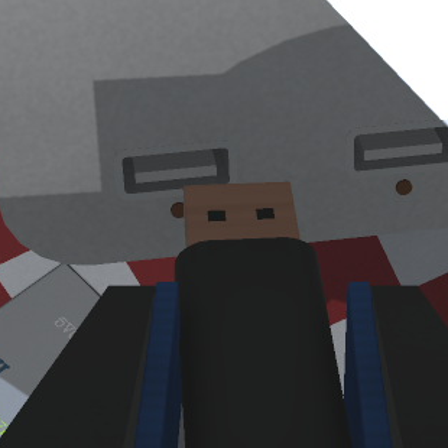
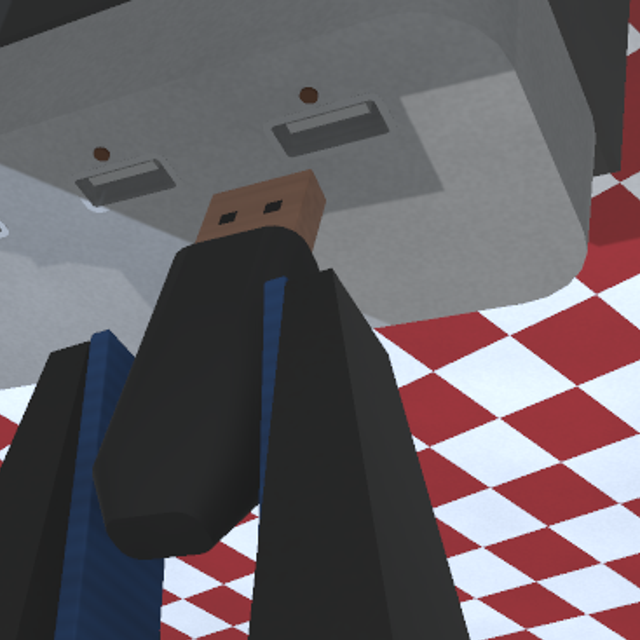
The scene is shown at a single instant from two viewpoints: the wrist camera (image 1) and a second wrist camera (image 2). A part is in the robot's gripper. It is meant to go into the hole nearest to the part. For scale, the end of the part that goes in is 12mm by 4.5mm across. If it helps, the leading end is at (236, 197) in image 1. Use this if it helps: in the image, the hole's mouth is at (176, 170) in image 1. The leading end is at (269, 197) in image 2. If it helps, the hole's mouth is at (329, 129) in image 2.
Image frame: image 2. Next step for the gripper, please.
Tilt the part's rear end 9° away from the camera, pivoting on its leading end. Move the part 5 mm right and 4 mm towards the camera. Then push it straight in.
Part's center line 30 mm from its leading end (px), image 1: (261, 394)
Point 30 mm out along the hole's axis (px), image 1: (207, 317)
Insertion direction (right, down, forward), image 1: [-0.16, -0.53, 0.83]
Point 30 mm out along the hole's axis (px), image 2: (279, 344)
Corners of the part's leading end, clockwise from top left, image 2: (211, 193), (312, 167), (327, 200), (228, 225)
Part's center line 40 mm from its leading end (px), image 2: (180, 468)
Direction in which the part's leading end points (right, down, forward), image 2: [0.25, -0.71, 0.65]
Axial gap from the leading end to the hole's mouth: 8 mm
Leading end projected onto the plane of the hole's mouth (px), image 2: (282, 144)
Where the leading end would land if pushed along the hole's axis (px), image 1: (226, 163)

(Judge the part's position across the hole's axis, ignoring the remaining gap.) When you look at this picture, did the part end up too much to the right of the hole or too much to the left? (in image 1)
right
